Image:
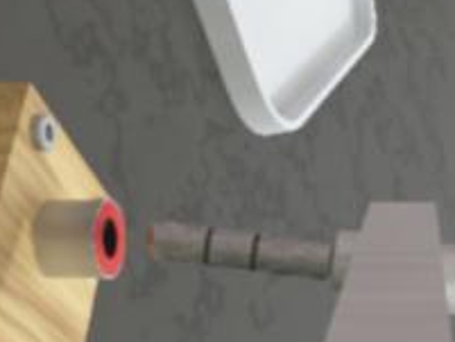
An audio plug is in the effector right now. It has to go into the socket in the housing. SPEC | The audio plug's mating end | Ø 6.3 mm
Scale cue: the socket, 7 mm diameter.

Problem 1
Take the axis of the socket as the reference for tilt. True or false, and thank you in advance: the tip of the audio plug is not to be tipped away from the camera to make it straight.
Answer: False
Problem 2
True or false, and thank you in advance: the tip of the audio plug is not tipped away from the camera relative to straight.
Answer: True
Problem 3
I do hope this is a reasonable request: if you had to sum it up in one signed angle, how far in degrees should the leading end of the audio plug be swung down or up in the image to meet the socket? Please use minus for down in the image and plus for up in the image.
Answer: -8°
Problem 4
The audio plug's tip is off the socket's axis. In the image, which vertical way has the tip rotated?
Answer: Up
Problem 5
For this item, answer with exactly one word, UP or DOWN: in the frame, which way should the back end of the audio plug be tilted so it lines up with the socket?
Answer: UP
